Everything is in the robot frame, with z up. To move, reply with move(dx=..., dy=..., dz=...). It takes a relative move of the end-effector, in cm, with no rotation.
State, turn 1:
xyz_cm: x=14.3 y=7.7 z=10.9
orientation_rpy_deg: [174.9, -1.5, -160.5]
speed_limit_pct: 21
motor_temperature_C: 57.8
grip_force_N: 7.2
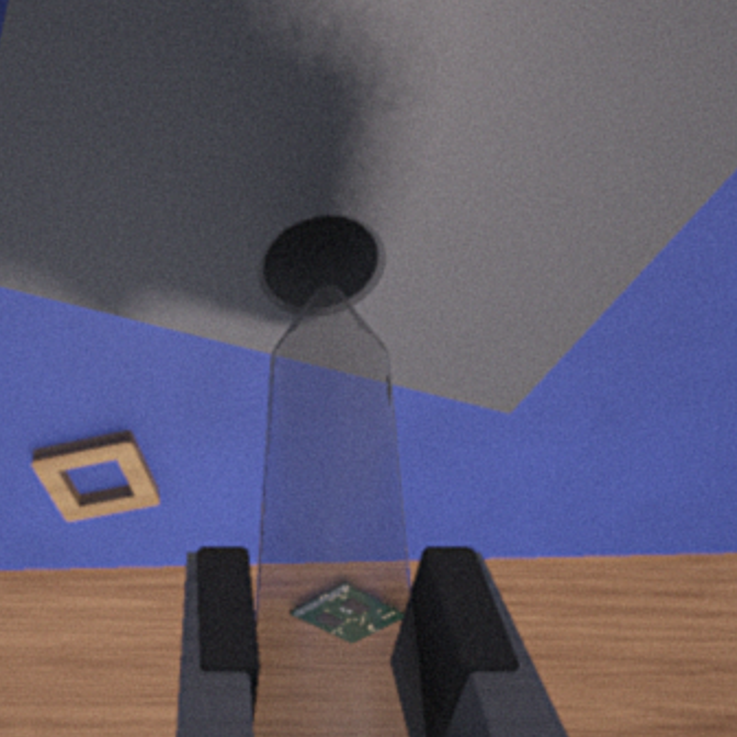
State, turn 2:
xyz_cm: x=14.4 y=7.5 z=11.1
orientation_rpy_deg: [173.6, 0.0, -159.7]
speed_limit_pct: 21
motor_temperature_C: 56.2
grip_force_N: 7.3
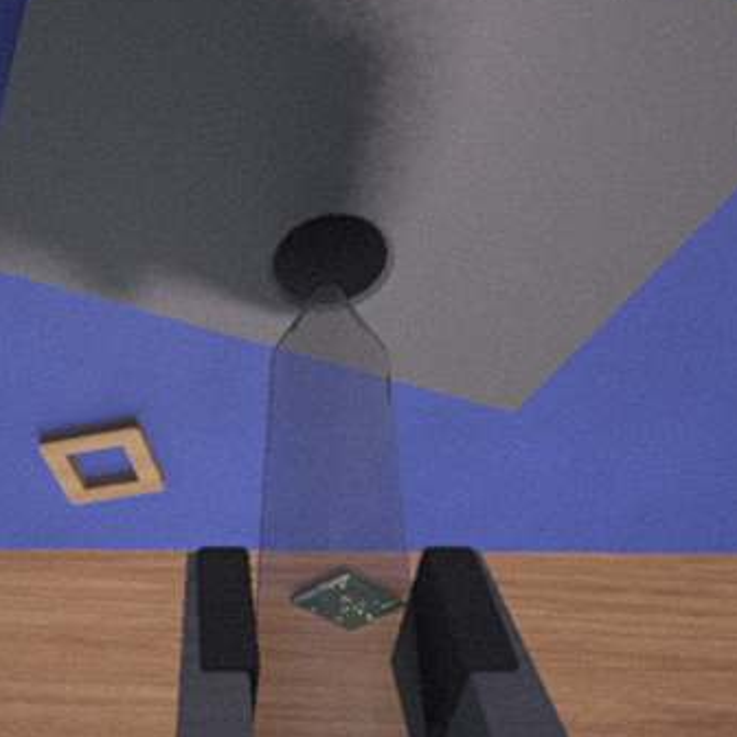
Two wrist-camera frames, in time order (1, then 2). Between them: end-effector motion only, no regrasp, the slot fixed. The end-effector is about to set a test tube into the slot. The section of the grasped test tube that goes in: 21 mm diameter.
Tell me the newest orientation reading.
[173.6, 0.0, -159.7]

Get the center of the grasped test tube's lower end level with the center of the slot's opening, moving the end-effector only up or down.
move(dx=0.0, dy=0.0, dz=-0.2)

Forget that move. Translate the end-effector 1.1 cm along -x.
move(dx=-1.1, dy=0.0, dz=0.0)
